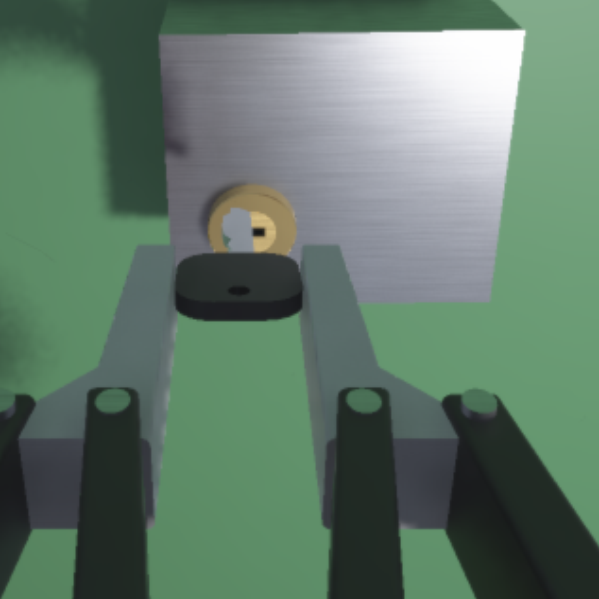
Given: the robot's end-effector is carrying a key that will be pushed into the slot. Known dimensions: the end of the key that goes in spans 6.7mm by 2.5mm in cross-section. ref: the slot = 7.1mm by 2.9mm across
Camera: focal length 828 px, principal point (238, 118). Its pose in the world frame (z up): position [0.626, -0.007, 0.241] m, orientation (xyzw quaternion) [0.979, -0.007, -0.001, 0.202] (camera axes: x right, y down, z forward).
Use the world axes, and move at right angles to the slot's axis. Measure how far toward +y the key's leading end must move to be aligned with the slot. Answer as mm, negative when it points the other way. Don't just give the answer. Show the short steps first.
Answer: Move to the right ≈ 4.0 mm, along [1.00, 0.00, 0.00]
Move away from the viewer ≈ 18.4 mm, along [0.00, -1.00, 0.00]
y: 4.0 × 0.0 + 18.4 × -1.0 = -18.4 mm
Answer: -18.4
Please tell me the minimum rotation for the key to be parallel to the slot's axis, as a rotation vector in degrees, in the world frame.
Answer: [11, -1, 0]
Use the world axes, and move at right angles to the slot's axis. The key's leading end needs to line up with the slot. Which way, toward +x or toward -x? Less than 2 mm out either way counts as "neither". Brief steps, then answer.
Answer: Move to the right ≈ 4.0 mm, along [1.00, 0.00, 0.00]
Move away from the viewer ≈ 18.4 mm, along [0.00, -1.00, 0.00]
x: 4.0 × 1.0 + 18.4 × 0.0 = 4.0 mm
Answer: +x
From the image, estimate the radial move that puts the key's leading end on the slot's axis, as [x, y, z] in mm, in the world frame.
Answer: [4.0, -18.4, 0.0]
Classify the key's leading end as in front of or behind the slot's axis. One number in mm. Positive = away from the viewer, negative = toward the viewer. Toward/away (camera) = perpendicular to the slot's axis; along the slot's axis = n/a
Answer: -18.4
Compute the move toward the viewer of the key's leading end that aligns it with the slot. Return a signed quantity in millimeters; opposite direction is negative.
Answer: -18.4
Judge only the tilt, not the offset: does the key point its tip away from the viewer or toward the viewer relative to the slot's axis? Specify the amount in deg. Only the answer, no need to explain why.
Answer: 11° away
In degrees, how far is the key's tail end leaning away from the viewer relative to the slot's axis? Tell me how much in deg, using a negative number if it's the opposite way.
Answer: -11
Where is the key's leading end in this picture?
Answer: (235, 213)
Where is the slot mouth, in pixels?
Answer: (252, 232)
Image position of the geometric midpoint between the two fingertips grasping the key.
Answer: (238, 282)
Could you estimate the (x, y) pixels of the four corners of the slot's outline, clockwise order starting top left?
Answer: (238, 227), (265, 227), (265, 237), (238, 237)
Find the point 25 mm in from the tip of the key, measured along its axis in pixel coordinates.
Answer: (237, 253)
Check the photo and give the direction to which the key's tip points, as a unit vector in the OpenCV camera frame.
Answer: [-0.02, -0.21, 0.98]
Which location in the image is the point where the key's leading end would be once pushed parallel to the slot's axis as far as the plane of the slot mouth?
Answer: (235, 169)
